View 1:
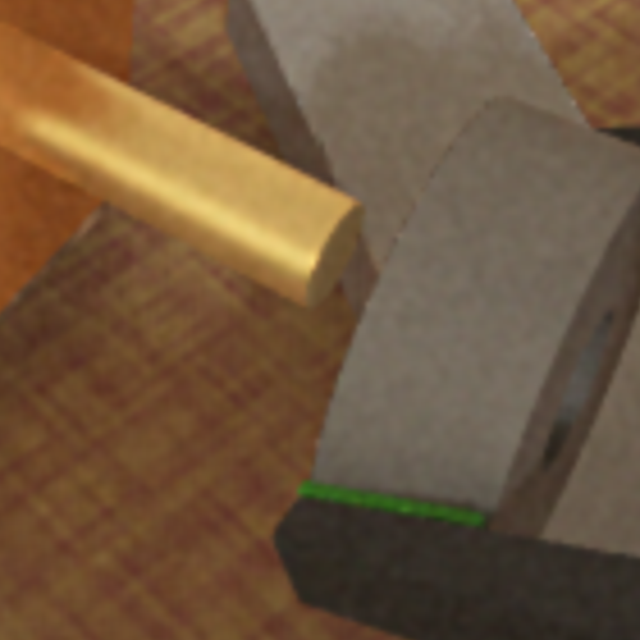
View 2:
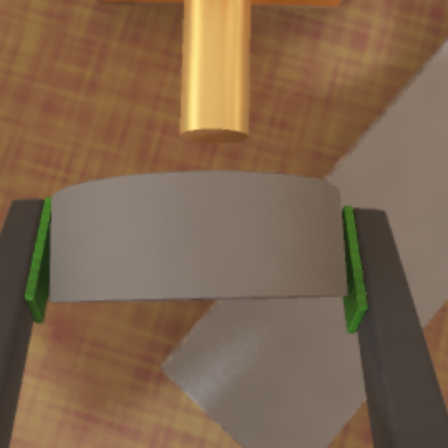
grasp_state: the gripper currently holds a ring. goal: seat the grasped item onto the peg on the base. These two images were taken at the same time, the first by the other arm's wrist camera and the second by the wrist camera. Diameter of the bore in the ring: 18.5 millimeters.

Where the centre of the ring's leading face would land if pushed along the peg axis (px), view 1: (321, 271)
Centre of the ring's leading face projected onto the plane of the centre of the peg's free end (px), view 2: (197, 135)
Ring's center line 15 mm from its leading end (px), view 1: (545, 378)
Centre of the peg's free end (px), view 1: (335, 255)

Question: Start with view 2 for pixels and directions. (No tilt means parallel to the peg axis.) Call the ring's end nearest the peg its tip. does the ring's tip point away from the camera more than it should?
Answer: yes

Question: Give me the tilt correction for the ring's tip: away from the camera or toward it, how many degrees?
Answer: Toward the camera, 2°
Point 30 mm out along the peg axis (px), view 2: (210, 296)
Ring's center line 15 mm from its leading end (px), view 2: (197, 279)
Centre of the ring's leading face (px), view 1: (417, 322)
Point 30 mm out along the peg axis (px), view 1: (578, 381)
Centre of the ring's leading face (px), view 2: (195, 198)
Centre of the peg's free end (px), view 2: (214, 136)

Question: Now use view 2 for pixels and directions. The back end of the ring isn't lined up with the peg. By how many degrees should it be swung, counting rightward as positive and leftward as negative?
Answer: -3°

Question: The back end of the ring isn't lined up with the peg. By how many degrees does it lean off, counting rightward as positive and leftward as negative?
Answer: +3°

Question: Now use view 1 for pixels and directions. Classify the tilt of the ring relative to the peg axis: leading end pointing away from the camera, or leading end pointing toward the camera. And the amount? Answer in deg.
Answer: 0°

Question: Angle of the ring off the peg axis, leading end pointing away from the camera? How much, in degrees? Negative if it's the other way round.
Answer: 0
